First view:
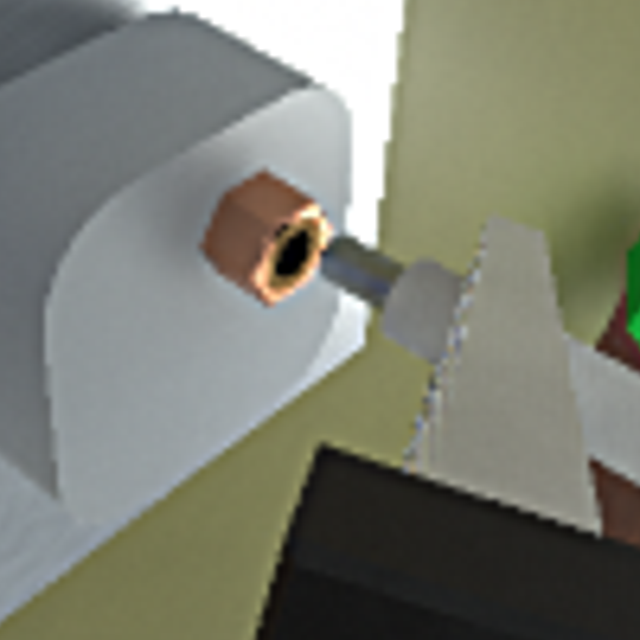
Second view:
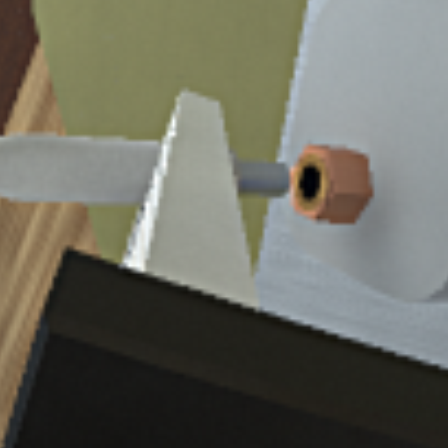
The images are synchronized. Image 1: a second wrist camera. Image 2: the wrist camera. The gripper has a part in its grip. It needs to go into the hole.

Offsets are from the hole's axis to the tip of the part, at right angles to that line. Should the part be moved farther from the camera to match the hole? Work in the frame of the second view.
No

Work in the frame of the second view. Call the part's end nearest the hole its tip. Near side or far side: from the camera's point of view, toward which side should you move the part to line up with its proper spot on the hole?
Near side

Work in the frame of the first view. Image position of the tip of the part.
[330, 252]

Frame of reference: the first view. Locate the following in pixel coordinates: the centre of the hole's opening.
[293, 255]

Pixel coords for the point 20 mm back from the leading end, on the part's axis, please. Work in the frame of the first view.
[479, 338]

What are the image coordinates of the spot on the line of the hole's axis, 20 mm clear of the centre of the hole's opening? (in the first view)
[438, 345]

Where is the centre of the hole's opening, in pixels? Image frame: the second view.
[310, 182]

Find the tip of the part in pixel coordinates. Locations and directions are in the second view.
[285, 180]

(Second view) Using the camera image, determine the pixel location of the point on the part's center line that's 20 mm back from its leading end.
[171, 174]

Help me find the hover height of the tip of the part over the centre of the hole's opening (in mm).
3 mm

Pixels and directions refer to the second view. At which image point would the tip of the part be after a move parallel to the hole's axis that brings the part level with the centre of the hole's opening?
[300, 181]

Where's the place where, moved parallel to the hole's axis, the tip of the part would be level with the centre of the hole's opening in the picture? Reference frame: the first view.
[310, 240]

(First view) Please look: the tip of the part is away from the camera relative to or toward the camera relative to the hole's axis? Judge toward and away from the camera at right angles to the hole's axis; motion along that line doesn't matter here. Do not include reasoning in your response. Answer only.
away

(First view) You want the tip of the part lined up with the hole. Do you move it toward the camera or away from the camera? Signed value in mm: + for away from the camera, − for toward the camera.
-1
